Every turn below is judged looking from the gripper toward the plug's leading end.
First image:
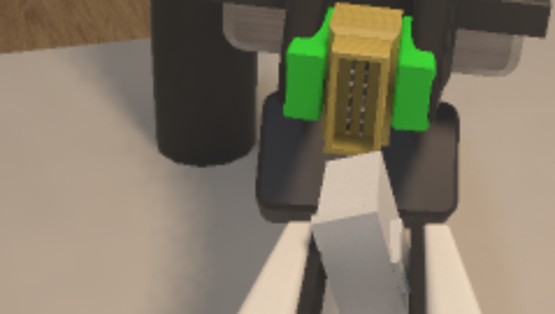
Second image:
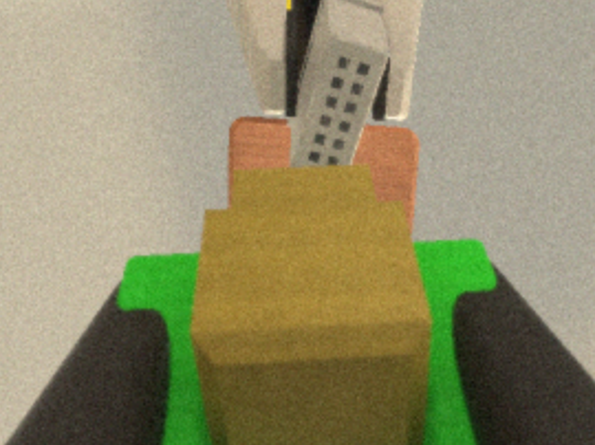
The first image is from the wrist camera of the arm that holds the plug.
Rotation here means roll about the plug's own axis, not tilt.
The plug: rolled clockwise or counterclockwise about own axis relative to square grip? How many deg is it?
counterclockwise, 14 degrees
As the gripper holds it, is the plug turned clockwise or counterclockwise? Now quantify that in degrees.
counterclockwise, 14 degrees
